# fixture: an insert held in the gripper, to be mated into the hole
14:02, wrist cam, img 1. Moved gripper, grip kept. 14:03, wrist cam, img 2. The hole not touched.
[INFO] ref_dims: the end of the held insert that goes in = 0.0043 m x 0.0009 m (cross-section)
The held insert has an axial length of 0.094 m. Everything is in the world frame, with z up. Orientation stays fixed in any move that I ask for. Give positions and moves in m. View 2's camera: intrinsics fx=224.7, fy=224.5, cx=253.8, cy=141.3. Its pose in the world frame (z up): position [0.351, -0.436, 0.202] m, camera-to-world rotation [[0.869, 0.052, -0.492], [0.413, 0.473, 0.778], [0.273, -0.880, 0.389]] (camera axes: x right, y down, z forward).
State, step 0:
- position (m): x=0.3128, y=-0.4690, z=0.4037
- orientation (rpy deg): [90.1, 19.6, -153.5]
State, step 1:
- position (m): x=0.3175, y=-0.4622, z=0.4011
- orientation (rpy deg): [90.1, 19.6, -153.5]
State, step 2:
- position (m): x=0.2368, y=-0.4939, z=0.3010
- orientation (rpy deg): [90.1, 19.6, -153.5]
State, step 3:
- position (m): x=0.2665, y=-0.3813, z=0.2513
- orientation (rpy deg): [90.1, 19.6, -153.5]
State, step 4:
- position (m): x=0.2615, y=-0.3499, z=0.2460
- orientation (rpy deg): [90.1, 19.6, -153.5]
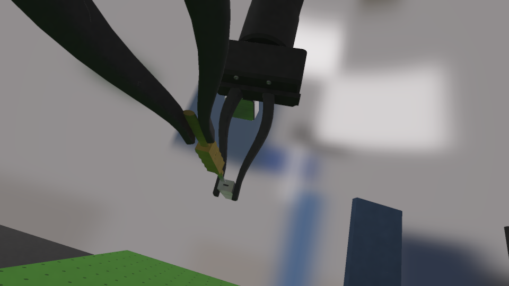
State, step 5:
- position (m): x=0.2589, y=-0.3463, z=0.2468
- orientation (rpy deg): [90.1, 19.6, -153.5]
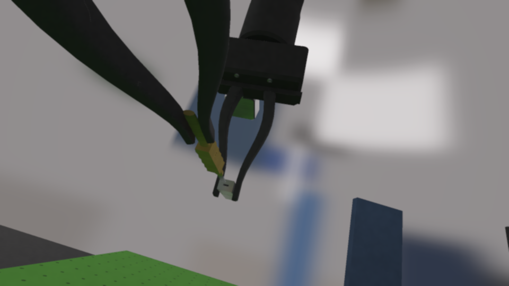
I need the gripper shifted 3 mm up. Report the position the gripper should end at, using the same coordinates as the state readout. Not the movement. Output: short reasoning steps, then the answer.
Now at x=0.2589, y=-0.3463, z=0.2468
Move by x=0.0000, y=0.0000, z=0.0030
x: 0.2589 + 0.0000 = 0.2589
y: -0.3463 + 0.0000 = -0.3463
z: 0.2468 + 0.0030 = 0.2498
So: x=0.2589, y=-0.3463, z=0.2498
